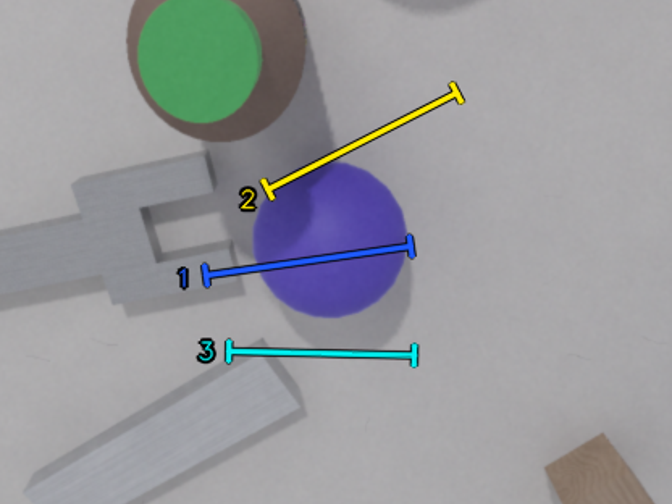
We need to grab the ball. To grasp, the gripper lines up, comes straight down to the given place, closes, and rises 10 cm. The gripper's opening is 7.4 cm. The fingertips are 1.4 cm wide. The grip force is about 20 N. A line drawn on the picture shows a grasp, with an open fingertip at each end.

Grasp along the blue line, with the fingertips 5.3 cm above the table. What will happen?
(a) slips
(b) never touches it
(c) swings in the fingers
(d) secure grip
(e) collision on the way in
a
